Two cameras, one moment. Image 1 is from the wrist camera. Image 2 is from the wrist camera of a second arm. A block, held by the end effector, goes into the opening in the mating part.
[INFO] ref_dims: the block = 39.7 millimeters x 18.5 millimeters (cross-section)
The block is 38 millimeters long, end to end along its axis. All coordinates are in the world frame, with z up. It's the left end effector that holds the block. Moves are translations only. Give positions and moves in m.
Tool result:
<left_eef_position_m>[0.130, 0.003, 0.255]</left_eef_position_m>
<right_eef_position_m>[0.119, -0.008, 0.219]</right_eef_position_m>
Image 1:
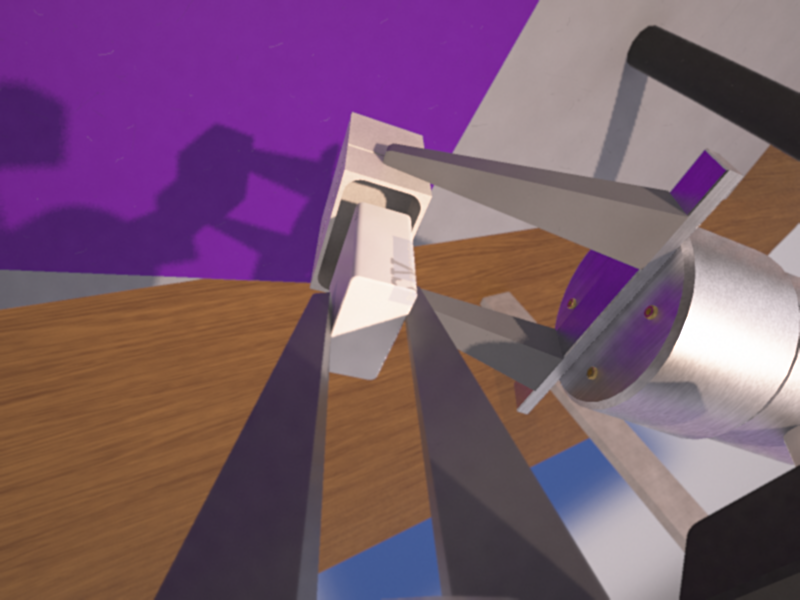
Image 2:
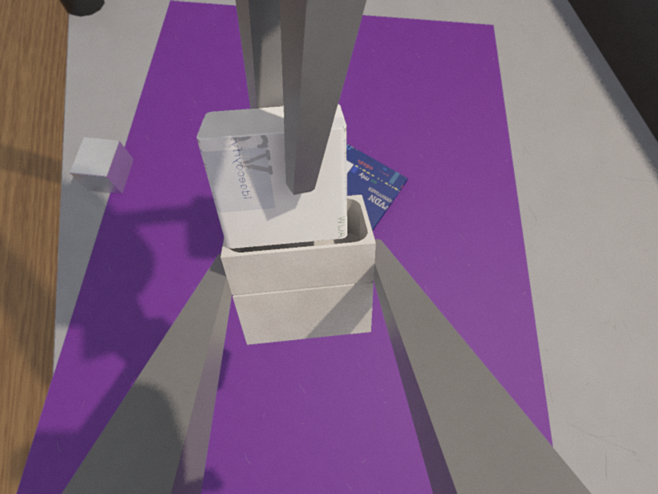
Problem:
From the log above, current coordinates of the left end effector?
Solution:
[0.130, 0.003, 0.255]

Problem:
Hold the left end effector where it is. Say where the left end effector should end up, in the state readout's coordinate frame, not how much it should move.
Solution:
[0.130, 0.003, 0.255]
